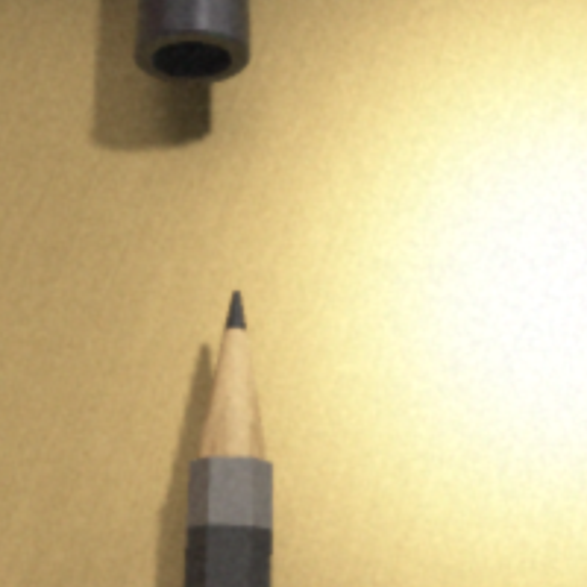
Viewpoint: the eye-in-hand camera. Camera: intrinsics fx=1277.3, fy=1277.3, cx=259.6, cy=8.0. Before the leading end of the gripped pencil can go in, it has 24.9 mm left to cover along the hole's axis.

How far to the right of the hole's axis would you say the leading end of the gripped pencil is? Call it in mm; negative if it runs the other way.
4.9
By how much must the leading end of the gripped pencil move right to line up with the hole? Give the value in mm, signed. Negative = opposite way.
-4.9
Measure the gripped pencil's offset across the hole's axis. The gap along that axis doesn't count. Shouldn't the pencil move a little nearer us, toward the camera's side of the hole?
Yes
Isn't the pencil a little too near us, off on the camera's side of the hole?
No
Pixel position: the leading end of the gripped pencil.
(236, 291)
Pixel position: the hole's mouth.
(191, 60)
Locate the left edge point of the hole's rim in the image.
(151, 60)
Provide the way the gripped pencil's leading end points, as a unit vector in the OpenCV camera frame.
[0.02, -0.88, 0.47]
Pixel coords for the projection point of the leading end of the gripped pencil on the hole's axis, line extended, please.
(188, 280)
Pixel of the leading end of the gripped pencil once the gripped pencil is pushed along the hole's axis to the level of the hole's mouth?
(236, 75)
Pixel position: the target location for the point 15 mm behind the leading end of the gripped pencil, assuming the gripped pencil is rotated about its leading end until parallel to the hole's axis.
(237, 441)
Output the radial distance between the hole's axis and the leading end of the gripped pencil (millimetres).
6.1
